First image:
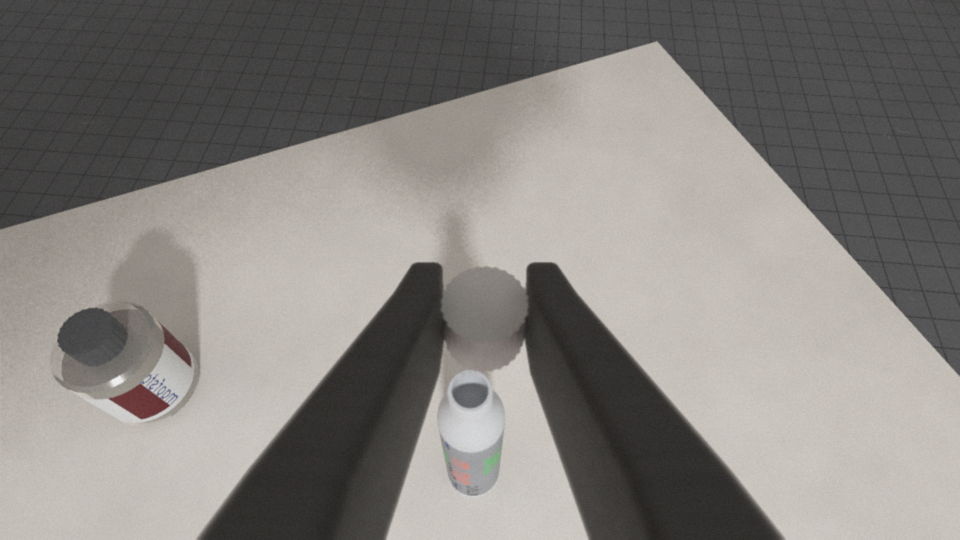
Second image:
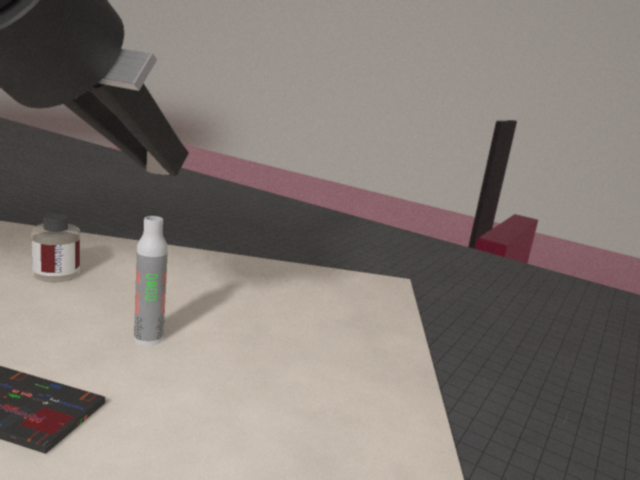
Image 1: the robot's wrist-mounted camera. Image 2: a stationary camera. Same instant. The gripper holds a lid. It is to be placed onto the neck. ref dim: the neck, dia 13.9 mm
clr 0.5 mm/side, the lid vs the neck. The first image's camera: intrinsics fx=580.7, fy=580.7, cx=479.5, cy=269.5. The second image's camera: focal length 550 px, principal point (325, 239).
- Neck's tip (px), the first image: (470, 390)
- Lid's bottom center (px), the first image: (484, 334)
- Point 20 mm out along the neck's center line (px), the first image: (469, 365)
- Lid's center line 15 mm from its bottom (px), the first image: (484, 306)
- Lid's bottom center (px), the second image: (160, 171)
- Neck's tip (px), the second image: (153, 218)
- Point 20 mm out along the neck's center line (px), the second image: (154, 193)
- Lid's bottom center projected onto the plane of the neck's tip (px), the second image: (158, 219)
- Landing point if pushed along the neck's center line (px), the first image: (483, 388)
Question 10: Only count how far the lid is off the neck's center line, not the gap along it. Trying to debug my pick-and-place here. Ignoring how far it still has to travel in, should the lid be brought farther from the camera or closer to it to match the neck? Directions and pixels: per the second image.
Farther
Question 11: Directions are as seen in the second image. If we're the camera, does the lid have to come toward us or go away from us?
away from us
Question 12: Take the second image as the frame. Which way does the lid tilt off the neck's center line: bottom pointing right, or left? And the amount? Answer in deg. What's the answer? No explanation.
0°
